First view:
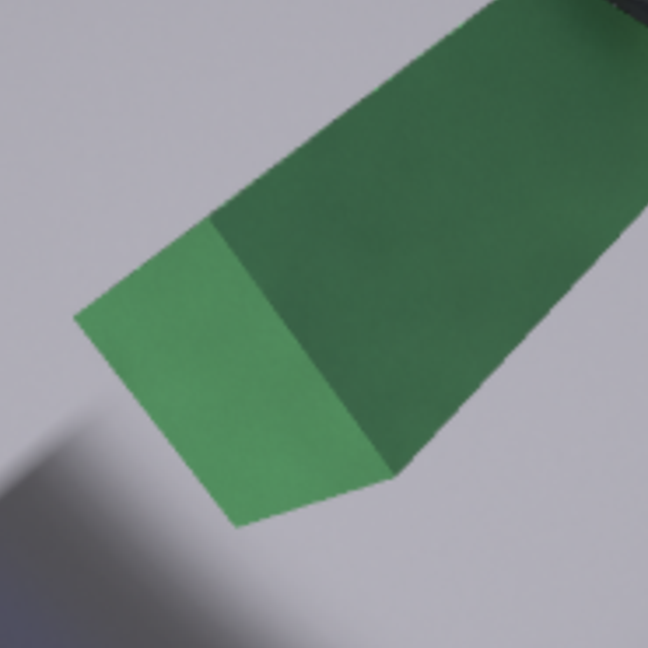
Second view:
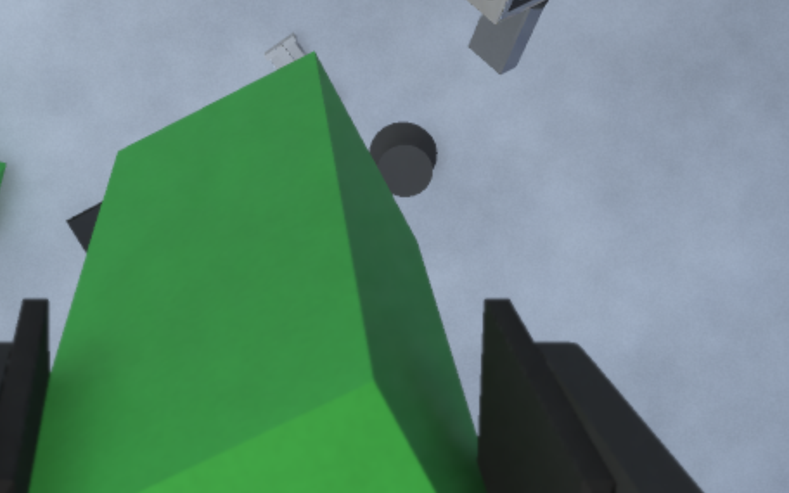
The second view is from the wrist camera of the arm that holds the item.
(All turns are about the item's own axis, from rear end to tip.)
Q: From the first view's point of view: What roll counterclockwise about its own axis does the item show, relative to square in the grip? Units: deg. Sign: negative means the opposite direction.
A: -28.6

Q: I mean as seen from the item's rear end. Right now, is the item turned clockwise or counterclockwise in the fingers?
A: Counterclockwise
